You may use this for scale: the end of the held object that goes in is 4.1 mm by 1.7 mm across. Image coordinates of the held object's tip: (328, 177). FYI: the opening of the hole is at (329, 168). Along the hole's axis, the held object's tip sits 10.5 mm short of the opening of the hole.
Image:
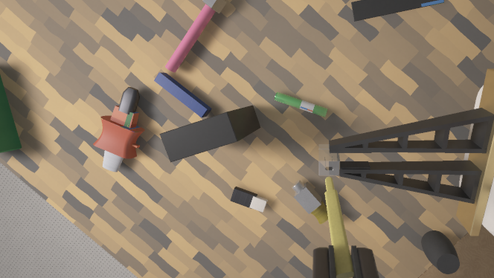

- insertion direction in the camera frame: [0.03, -0.35, 0.94]
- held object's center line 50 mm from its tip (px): (340, 248)
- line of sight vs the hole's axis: 30.5°
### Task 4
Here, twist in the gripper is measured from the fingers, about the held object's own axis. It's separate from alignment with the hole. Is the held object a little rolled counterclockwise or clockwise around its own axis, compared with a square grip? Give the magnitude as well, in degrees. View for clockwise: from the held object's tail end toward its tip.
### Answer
Hard to tell from this view: somewhere between 6.0° counterclockwise and 45.0° counterclockwise. I'd look again from closer, or from another side.
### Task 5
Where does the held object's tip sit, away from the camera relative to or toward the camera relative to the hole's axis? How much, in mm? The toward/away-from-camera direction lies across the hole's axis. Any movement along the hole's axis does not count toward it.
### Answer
toward, 0.8 mm
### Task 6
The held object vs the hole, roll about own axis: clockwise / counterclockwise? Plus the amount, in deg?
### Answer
Hard to tell from this view: somewhere between 3.0° counterclockwise and 41.0° counterclockwise. I'd look again from closer, or from another side.
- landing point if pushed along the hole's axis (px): (327, 167)
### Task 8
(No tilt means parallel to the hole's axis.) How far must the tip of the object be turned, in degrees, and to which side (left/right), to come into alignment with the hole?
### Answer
3.1 degrees, right
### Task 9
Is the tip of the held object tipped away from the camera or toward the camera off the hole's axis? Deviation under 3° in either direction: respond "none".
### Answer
none
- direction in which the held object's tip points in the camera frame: [-0.03, -0.34, 0.94]
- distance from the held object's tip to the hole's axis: 1.2 mm
